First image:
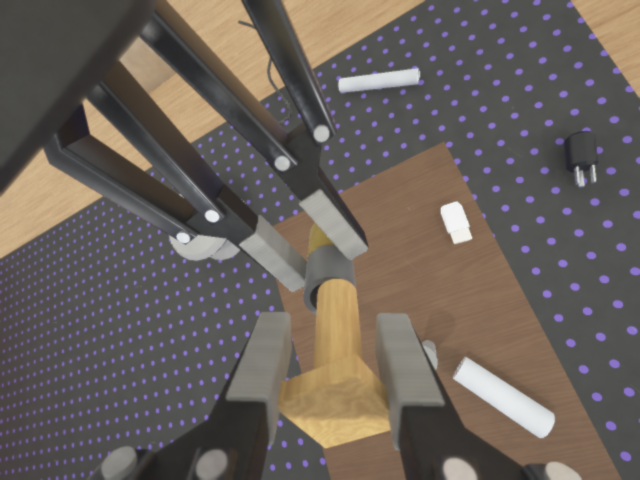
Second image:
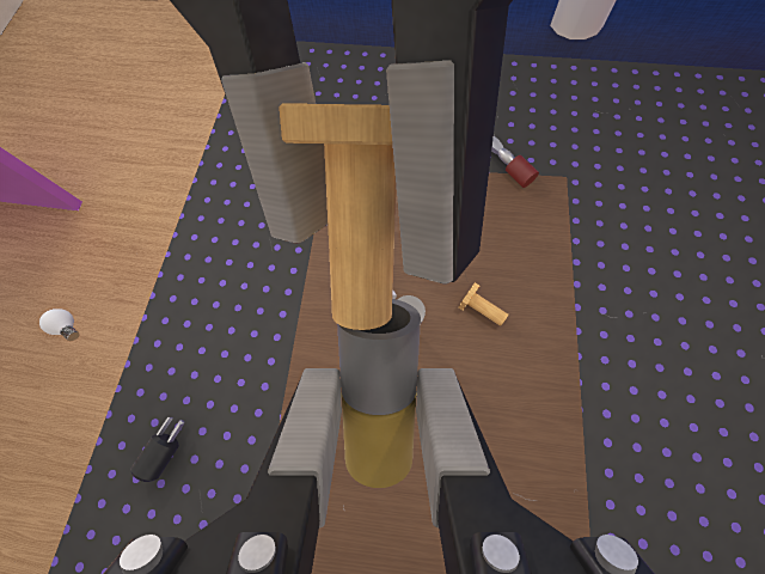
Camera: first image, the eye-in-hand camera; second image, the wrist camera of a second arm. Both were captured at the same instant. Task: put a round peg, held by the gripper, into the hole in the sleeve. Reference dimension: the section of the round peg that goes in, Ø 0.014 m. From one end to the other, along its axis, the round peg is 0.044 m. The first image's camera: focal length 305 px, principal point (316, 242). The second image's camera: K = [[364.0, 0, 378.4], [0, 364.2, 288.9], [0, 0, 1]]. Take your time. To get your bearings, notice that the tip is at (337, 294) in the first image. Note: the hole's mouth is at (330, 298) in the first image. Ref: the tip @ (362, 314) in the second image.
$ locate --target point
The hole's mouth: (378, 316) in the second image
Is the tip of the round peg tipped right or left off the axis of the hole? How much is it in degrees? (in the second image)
0.9° left
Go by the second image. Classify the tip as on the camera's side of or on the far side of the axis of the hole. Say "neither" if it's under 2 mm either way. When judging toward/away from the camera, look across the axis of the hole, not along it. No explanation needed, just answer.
neither
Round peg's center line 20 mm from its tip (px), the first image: (337, 337)
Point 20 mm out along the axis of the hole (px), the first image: (330, 341)
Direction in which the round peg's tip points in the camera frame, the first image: [0.04, -0.52, 0.85]
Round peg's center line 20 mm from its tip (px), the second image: (361, 231)
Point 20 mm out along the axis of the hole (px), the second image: (378, 236)
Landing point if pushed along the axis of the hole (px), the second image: (362, 319)
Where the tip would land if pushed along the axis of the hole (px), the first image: (337, 291)
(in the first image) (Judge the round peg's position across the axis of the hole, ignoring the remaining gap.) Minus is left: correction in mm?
-2.6 mm
